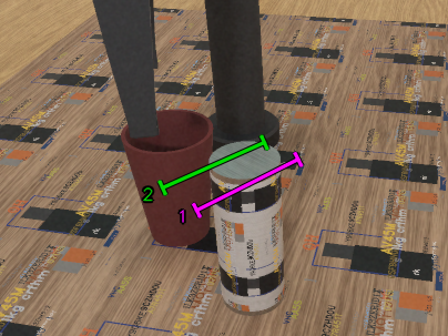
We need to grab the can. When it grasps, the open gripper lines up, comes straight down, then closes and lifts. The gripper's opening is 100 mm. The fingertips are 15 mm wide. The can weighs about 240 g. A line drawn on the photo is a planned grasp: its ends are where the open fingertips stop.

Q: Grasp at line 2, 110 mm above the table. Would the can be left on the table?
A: Yes.
